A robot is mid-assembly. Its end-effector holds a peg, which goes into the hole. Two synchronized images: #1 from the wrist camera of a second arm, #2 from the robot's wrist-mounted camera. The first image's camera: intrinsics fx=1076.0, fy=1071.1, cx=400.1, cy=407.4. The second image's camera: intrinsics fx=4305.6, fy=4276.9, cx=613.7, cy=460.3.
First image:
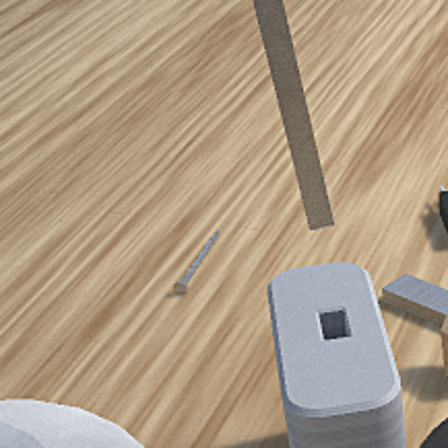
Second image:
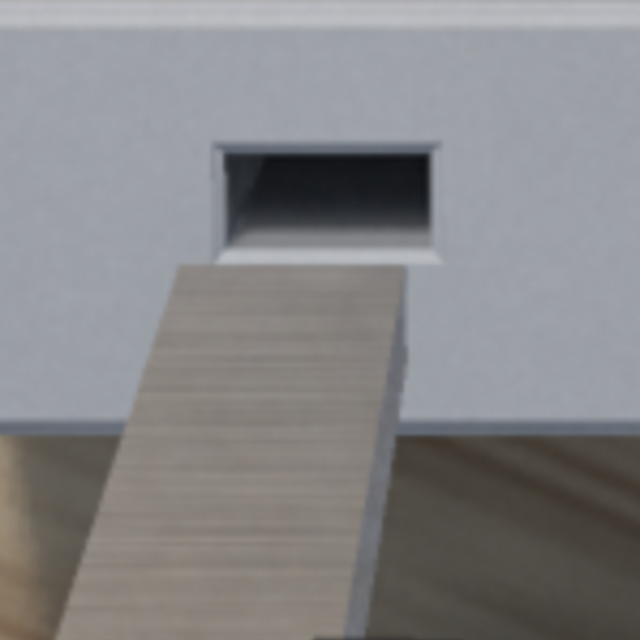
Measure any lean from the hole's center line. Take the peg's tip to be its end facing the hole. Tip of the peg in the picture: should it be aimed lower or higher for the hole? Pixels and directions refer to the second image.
lower
